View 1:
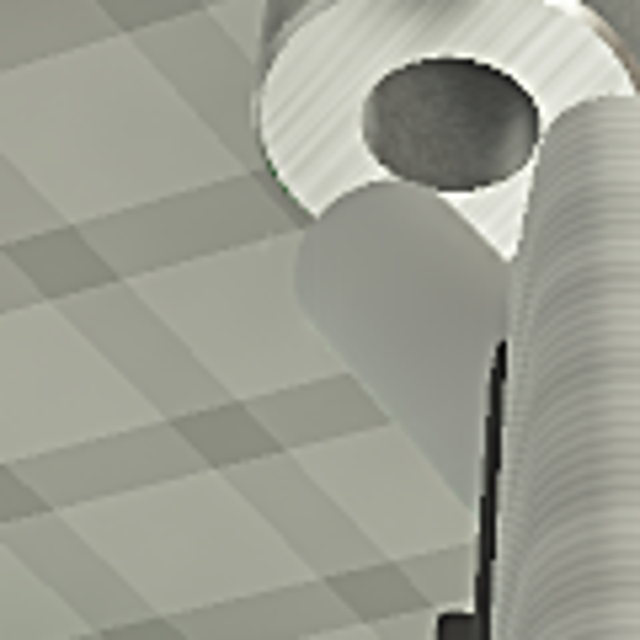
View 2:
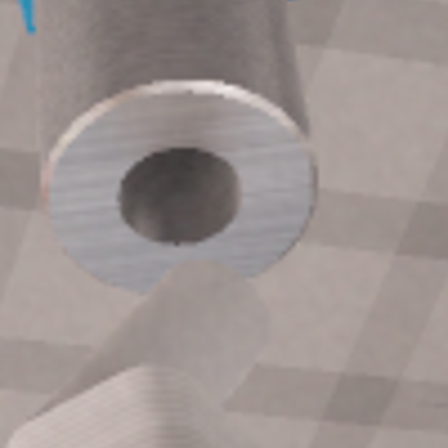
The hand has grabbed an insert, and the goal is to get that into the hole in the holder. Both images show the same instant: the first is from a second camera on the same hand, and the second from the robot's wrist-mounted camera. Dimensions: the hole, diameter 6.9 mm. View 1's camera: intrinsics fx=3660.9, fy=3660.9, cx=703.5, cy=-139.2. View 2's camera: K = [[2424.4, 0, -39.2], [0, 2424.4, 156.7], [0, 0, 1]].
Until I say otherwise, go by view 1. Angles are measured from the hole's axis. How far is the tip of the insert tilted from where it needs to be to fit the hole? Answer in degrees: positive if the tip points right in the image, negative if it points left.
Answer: -23°

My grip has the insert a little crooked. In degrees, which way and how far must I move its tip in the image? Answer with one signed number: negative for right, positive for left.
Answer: -23°

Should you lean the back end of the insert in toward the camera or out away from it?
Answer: away

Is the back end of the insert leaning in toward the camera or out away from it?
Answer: toward

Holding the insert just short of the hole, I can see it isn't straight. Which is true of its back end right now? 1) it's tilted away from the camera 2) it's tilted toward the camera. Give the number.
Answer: 2

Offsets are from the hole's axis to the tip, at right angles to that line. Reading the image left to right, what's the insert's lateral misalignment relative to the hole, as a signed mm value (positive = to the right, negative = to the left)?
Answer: -2.1 mm

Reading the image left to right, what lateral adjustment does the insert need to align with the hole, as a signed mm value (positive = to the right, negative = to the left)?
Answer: +2.1 mm
